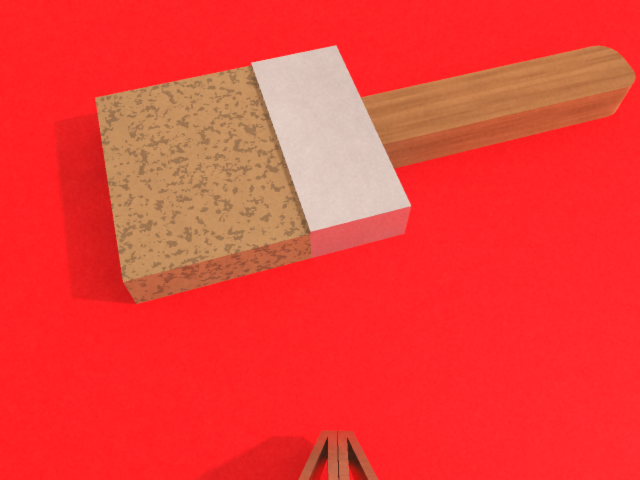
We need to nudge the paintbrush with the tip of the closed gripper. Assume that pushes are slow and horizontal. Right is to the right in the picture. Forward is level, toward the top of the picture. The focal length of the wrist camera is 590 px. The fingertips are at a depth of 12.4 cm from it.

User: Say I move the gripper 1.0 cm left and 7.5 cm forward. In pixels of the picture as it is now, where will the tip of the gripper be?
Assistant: [297, 161]

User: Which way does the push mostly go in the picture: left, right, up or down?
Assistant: up

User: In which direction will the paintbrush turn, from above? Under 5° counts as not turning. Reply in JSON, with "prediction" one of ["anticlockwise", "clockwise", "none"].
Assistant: {"prediction": "clockwise"}

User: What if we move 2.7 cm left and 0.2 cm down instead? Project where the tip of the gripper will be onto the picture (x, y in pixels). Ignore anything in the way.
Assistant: [207, 443]
